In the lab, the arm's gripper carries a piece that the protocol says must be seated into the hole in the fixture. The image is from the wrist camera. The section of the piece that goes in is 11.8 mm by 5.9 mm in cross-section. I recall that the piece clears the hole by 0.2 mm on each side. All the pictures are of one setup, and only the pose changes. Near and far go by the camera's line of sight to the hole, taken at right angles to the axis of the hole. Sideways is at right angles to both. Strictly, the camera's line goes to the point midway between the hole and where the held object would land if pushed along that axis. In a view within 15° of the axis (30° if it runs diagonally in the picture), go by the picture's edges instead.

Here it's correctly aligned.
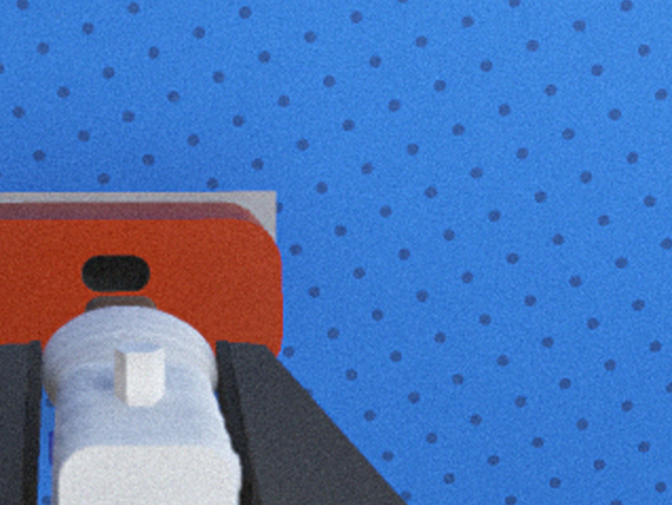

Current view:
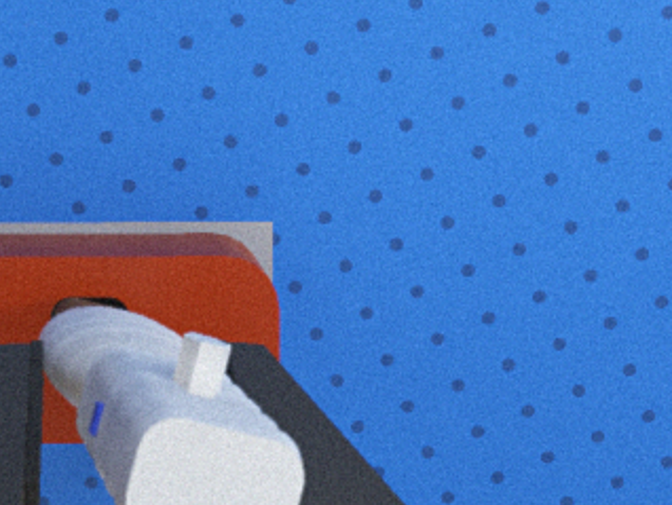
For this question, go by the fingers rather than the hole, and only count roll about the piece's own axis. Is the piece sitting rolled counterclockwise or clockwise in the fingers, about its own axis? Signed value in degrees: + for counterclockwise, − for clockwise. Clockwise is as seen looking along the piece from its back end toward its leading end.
-16
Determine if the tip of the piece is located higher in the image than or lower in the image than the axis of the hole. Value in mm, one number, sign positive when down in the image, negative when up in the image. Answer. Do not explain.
0.1
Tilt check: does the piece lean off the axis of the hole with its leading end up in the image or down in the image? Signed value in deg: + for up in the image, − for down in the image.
-2

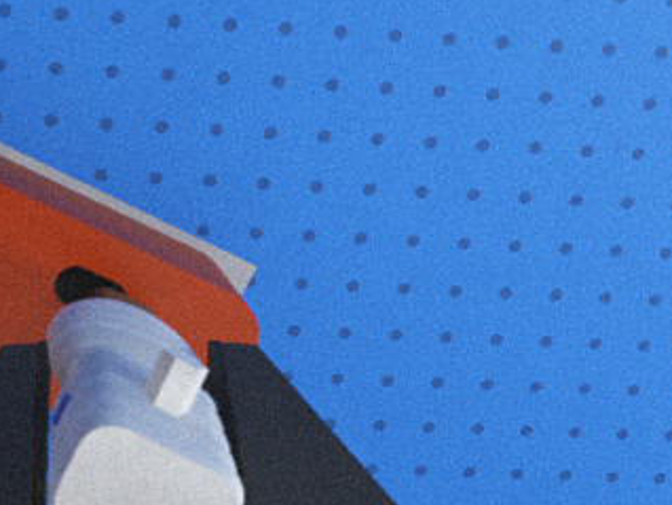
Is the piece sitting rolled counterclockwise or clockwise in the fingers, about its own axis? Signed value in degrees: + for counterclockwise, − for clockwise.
-26
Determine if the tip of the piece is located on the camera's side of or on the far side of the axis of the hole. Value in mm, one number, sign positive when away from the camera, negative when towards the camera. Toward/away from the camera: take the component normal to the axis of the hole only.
4.4
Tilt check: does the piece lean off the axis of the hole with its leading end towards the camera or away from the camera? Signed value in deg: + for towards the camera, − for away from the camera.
-12

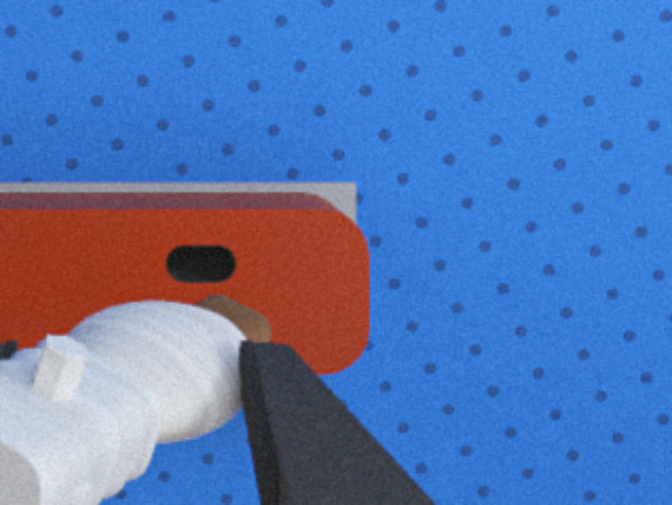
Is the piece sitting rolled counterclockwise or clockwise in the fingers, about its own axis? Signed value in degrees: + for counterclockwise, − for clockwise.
-20
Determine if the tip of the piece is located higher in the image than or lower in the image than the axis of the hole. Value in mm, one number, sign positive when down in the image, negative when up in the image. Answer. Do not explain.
2.6
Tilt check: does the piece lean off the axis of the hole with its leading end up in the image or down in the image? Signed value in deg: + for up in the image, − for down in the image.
0

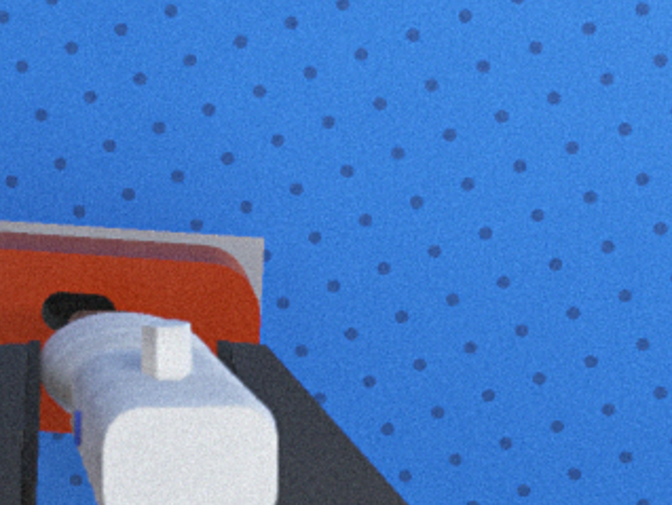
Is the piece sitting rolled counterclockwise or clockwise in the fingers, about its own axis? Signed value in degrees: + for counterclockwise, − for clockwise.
-1
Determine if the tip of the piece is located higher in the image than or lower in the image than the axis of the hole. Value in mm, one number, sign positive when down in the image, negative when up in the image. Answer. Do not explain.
0.2
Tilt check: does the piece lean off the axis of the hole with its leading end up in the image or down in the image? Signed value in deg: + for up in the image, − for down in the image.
-2

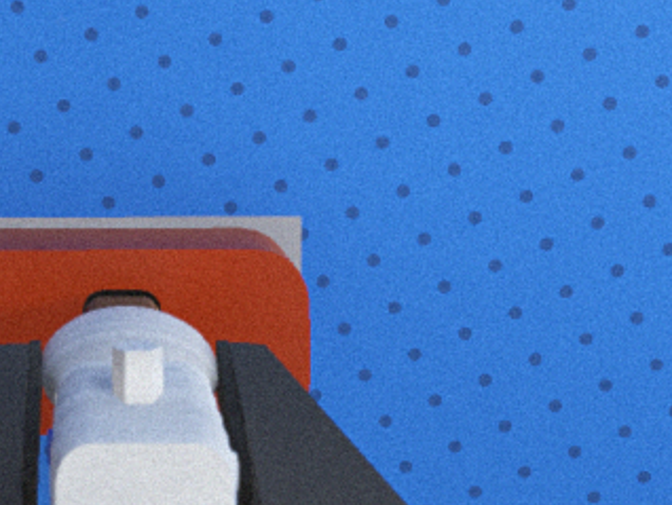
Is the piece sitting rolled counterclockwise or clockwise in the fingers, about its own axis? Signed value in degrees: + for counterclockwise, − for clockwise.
0
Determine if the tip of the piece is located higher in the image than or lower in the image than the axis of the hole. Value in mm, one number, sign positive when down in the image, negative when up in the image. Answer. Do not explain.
-0.1
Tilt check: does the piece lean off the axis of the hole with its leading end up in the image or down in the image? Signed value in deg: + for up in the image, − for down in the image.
0

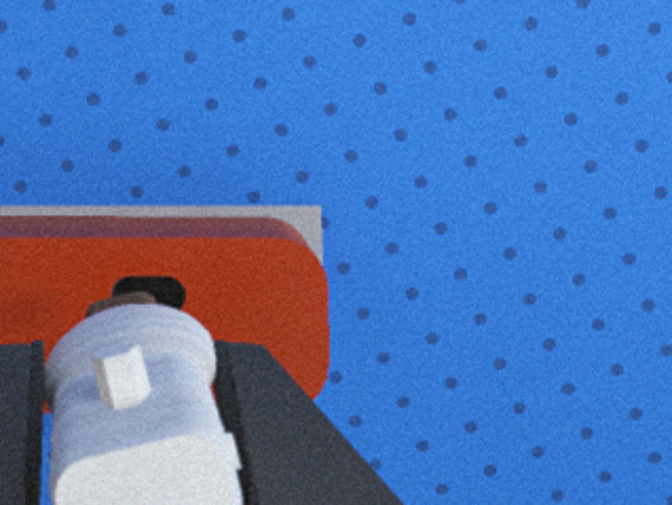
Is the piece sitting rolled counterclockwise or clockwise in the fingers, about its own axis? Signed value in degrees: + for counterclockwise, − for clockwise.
13
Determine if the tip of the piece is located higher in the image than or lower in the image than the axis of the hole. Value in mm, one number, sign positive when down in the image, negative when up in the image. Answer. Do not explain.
-0.3
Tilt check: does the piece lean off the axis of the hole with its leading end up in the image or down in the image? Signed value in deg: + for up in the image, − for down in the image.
-1

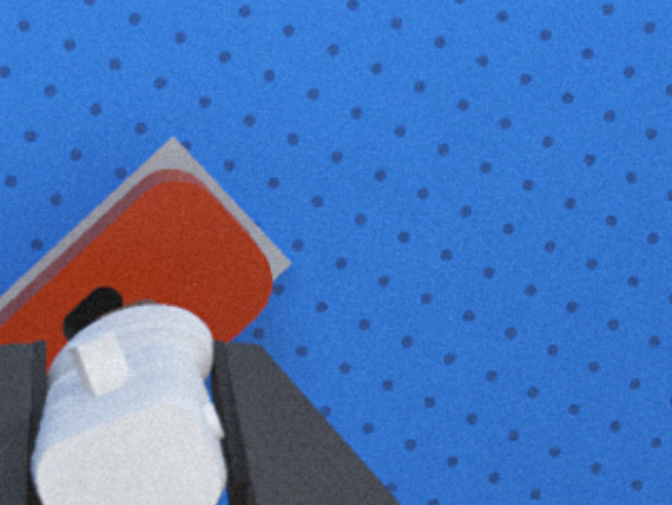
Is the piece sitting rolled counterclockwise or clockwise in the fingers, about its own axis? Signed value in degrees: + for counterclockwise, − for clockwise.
21
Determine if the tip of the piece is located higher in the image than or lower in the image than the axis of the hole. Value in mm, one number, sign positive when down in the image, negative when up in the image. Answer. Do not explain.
-4.6
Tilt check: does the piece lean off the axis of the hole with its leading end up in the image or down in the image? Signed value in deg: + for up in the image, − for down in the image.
-2
